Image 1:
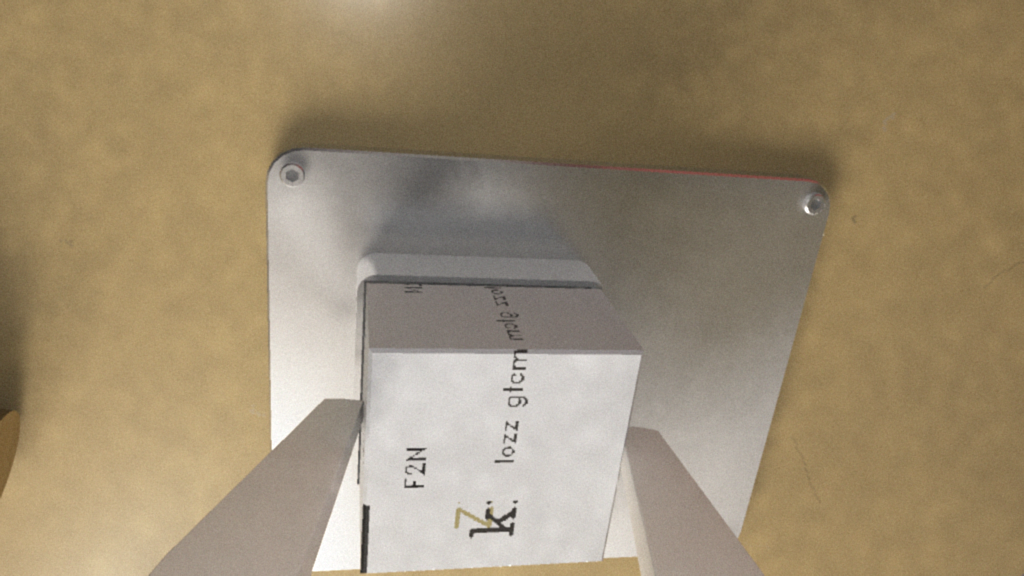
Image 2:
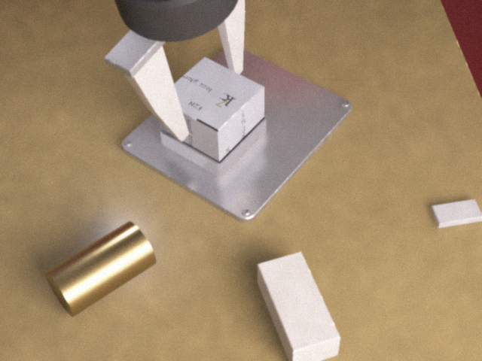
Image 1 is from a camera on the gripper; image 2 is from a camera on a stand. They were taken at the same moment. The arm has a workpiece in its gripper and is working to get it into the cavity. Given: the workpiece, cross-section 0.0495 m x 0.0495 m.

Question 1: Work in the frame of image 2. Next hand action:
It's lined up and straight, so guide it straight in.
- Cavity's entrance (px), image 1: (476, 388)
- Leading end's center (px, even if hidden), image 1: (476, 387)
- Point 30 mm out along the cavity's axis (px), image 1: (497, 471)
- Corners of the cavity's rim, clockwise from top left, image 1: (364, 280), (602, 287), (570, 479), (357, 484)
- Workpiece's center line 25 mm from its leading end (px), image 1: (494, 454)
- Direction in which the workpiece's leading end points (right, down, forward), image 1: [-0.18, -0.40, 0.90]
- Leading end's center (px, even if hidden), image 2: (212, 123)
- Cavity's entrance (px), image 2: (213, 123)
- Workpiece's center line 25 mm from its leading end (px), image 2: (211, 96)
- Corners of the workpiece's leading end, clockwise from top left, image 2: (162, 128), (206, 88), (262, 117), (219, 160)
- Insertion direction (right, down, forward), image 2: [0.02, 0.63, 0.77]
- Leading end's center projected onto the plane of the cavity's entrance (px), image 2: (212, 123)
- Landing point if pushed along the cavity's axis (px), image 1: (476, 386)
